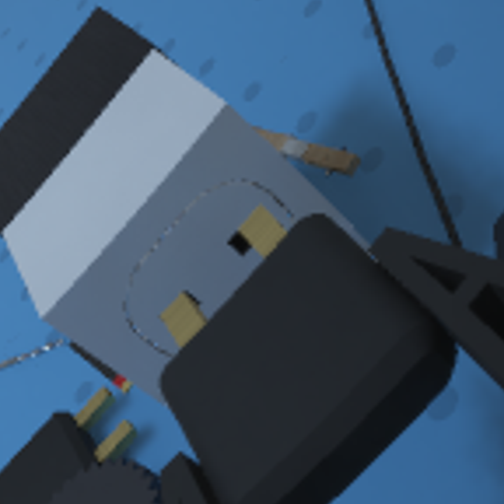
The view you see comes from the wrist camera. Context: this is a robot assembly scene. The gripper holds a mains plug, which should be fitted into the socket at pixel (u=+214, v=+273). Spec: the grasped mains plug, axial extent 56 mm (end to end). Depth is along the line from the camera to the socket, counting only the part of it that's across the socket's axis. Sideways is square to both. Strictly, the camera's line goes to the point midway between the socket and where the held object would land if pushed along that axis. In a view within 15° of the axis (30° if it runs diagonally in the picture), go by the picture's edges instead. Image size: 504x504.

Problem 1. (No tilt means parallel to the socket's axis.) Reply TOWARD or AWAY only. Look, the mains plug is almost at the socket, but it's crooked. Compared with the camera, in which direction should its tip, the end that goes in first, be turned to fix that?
AWAY
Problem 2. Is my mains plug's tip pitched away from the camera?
No.
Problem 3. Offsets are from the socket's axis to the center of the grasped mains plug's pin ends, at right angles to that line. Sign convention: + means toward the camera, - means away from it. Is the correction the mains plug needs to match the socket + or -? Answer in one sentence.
The correction is -.
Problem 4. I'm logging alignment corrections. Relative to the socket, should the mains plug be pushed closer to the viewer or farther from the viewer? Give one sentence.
It should be pushed farther from the viewer.
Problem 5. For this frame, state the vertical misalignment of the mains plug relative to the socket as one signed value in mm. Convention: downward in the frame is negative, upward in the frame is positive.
+1.3 mm
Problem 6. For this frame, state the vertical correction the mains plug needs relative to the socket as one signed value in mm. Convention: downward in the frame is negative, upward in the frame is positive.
-1.3 mm
